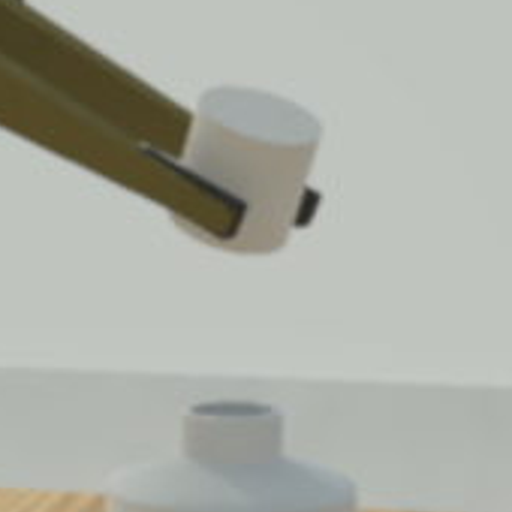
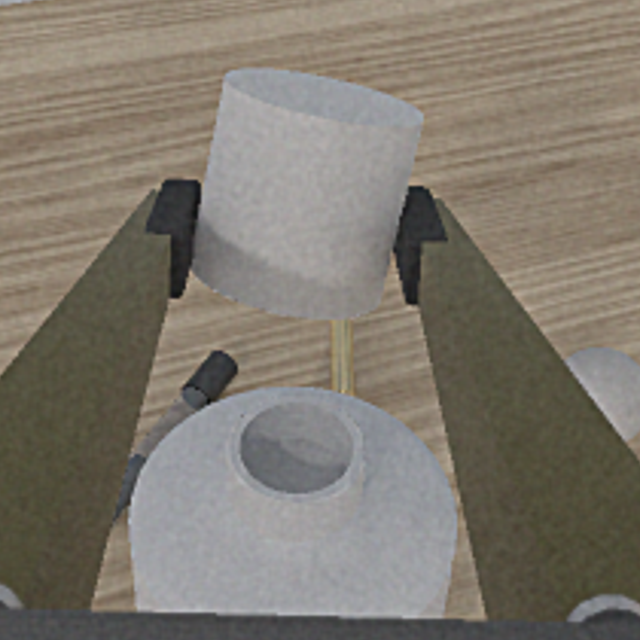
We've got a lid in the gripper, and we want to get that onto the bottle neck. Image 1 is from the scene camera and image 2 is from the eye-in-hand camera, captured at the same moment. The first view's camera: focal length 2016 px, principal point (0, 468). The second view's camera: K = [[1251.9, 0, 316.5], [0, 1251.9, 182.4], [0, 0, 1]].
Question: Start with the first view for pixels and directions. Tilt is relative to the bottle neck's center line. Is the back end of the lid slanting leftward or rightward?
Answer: It slants rightward.
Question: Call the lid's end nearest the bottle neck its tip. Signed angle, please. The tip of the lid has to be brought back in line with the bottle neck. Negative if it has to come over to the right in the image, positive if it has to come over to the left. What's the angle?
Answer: -15°
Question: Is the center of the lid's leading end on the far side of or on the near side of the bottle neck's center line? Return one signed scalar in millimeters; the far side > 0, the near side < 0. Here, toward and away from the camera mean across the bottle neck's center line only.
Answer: 4.3
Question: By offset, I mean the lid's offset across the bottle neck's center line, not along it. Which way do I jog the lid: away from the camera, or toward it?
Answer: toward
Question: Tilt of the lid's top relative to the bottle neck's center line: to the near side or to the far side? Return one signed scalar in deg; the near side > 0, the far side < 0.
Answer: 21
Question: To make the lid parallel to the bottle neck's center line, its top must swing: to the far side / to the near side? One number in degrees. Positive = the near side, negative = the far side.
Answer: -21
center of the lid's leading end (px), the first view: (227, 224)
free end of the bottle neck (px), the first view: (231, 409)
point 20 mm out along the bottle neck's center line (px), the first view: (233, 326)
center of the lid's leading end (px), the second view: (285, 279)
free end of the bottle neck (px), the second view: (296, 446)
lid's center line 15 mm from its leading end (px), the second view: (305, 185)
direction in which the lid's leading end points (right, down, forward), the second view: [-0.20, 0.94, 0.27]
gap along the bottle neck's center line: 43.6 mm
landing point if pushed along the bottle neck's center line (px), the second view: (279, 463)
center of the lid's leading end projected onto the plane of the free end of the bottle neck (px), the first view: (224, 406)
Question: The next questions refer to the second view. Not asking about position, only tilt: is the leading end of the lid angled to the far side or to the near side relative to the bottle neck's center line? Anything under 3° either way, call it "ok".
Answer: near side
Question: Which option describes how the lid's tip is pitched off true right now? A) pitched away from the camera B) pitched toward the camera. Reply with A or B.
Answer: B
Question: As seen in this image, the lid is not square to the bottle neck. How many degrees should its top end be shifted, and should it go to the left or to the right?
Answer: 10 degrees, to the left
